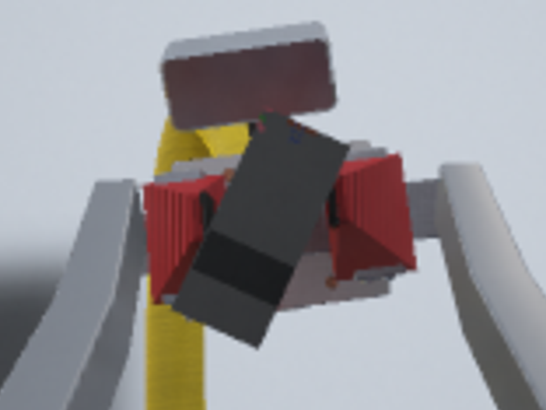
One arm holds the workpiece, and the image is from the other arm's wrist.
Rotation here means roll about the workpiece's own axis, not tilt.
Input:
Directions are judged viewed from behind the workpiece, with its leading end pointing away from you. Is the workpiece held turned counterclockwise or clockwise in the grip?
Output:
Counterclockwise
